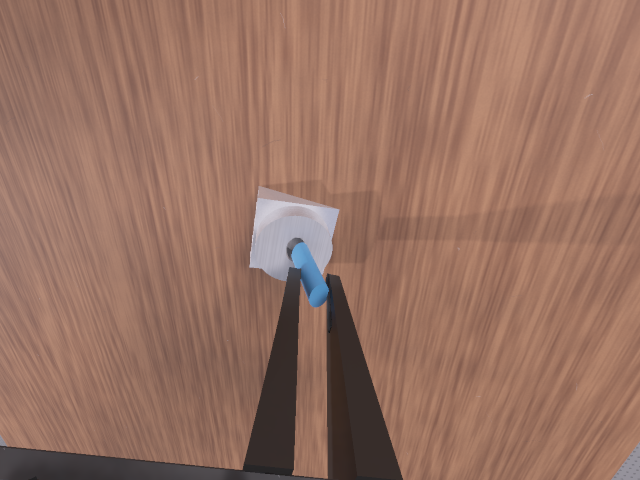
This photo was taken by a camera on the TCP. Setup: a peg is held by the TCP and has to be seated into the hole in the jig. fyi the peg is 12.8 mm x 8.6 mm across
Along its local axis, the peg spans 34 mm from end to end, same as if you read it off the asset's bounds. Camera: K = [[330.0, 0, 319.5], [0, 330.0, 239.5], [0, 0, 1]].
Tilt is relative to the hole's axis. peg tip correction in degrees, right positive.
10

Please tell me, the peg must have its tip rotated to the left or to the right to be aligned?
To the right.

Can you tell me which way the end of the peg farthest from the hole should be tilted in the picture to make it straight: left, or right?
Left

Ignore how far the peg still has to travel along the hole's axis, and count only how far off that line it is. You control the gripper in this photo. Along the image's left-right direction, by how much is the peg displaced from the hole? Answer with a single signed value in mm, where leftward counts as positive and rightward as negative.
-1.8 mm

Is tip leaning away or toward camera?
toward

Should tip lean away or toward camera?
away
